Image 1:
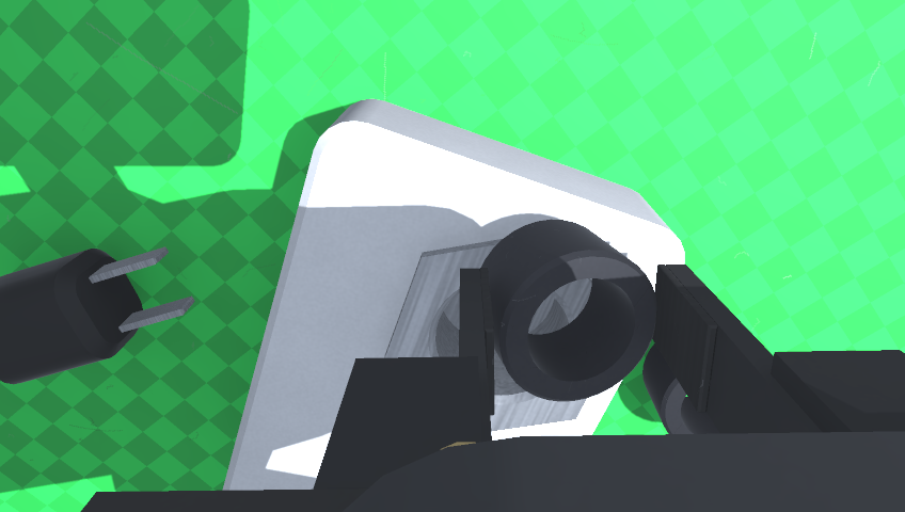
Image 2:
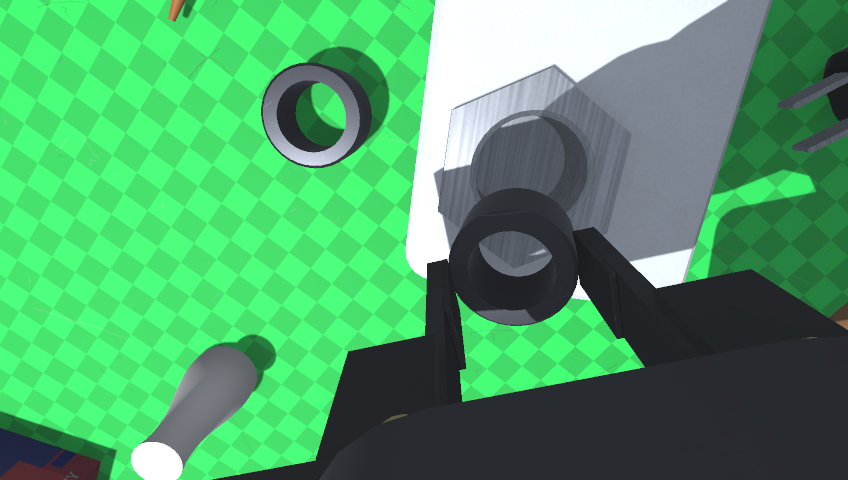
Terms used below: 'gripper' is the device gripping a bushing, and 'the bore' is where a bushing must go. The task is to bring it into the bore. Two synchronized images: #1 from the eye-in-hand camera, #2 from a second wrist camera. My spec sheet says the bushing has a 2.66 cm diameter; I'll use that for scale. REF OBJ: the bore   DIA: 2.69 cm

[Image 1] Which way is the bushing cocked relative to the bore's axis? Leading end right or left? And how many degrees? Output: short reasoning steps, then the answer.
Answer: Leading end at (545,289)
10 mm back along its center line: (566,313)
If it were straight, that would be at (552,316)
The difference has a component of 14.3 px right
At about 6.1 px/mm, that's 14.3 / 6.1 = 2.3 mm
Its back end leans asin(2.3 / 10) = 13° that way, so its leading end points left
Final answer: left, 13 degrees

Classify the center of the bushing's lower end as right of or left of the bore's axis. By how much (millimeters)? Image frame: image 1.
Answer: right, 9.6 mm

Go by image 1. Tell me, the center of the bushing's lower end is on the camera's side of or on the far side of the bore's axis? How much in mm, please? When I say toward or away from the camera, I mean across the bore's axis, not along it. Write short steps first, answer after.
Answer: Image 1: leading end at (545,289), bore at (503,343)
Image 2: leading end at (516,242), bore at (532,174)
Let g be the gap along the axis, d the offset away from image 1's camera, and s the offset to the right in image 1
s ≈ 9.6 mm
In image 1 it looks -8.6 mm out along the axis: 0.52 g + 0.85 d - 0.06 s = -8.6
In image 2 it looks 7.8 mm out along the axis: 0.25 g - 0.86 d - 0.44 s = 7.8
Solving: g = 5.0 mm, d = -12.5 mm
Final answer: camera's side, 12.5 mm
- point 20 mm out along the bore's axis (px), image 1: (510,405)
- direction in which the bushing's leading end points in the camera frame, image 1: [-0.22, -0.35, 0.91]
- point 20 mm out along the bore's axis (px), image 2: (551,190)
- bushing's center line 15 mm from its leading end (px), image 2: (511,269)
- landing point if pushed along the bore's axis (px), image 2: (513,236)
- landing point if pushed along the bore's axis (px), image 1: (541,277)
